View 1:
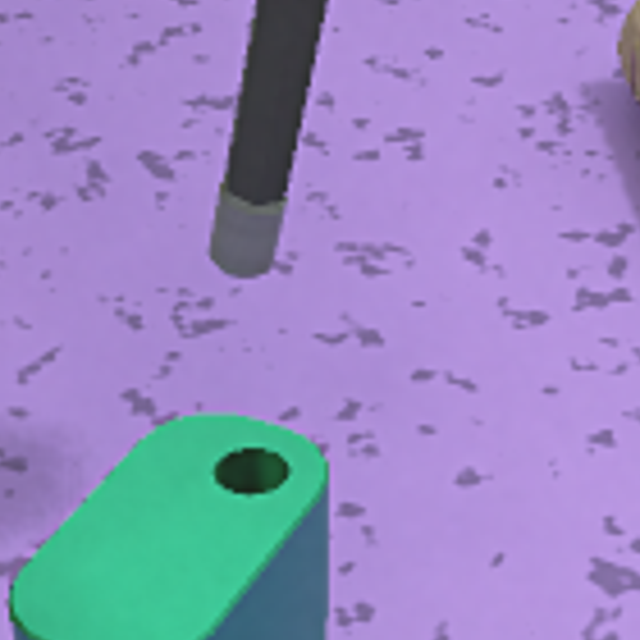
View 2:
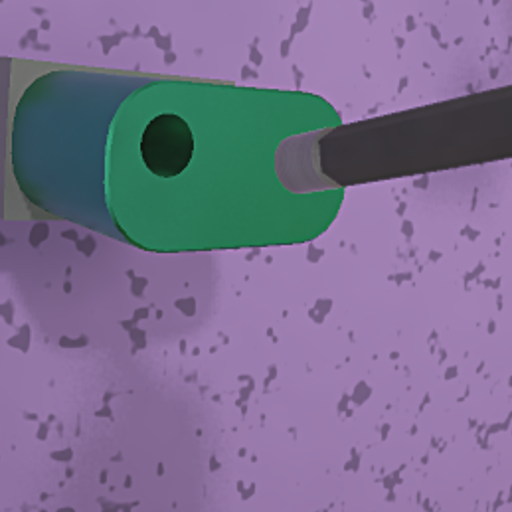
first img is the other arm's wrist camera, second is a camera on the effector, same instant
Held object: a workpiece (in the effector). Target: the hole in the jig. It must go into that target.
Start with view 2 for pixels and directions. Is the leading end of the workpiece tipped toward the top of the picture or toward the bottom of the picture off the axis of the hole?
down
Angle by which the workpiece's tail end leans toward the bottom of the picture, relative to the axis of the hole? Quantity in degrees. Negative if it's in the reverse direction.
-13
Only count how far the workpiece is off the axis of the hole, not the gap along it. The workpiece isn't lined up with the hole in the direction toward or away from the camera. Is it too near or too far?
Too far
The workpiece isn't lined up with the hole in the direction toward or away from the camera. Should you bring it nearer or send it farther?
Nearer
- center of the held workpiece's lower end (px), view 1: (239, 263)
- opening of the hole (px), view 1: (251, 471)
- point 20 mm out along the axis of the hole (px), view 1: (246, 332)
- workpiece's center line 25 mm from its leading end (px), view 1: (281, 49)
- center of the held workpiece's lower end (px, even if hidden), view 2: (292, 165)
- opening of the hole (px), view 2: (167, 145)
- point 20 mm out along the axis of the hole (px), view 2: (241, 159)
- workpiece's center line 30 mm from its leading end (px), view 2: (459, 132)
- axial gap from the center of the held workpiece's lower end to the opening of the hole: 29.6 mm
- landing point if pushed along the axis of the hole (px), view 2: (175, 144)
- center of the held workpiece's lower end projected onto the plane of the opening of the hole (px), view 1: (247, 477)
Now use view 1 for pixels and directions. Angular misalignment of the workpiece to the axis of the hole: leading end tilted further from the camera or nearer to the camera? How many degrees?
further, 5°
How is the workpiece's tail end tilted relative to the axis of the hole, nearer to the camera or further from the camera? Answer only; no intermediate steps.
nearer
